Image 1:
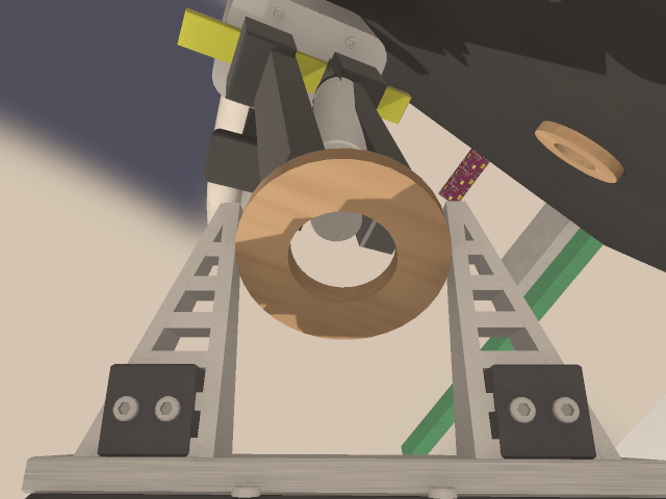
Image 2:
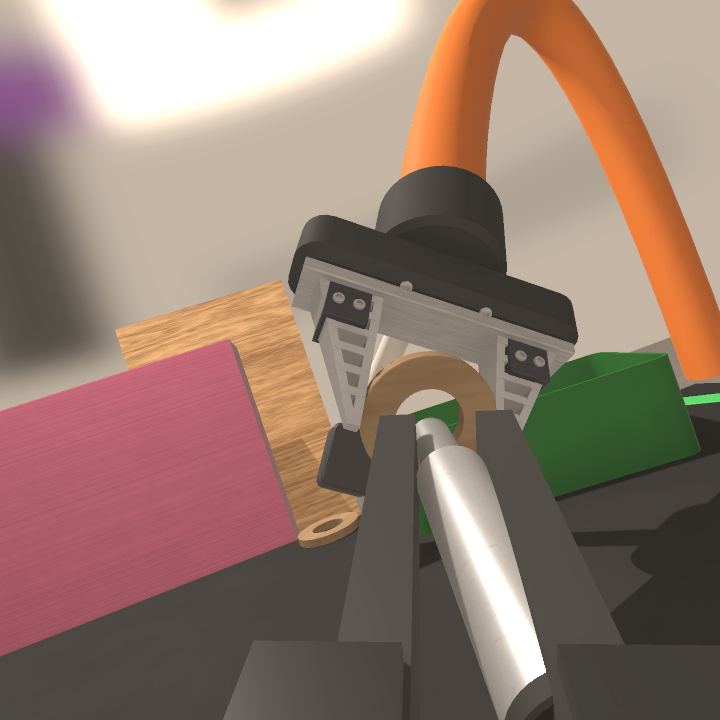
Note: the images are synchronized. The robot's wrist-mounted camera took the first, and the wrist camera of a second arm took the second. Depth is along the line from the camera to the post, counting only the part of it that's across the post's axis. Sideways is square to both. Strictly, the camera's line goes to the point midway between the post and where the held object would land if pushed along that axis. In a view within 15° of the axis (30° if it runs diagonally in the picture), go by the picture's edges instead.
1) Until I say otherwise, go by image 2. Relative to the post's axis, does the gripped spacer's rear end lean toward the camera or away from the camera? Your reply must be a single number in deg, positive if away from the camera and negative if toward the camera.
-1
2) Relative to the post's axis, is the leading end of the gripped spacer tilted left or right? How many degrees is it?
Right, 1 deg
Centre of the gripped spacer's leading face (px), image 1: [342, 245]
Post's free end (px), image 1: [336, 219]
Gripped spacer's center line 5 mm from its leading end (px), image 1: [342, 257]
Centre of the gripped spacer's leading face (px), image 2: [429, 422]
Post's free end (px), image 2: [430, 436]
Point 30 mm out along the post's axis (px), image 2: [414, 404]
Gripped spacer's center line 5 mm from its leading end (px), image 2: [426, 417]
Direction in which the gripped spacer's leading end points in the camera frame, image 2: [0.09, 0.26, -0.96]
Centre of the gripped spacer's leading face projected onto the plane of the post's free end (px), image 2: [435, 434]
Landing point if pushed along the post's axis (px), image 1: [342, 222]
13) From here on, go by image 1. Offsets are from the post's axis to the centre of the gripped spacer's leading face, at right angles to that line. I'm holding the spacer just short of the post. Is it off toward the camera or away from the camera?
It's off away from the camera.
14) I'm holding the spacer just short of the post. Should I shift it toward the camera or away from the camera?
I should shift it toward the camera.
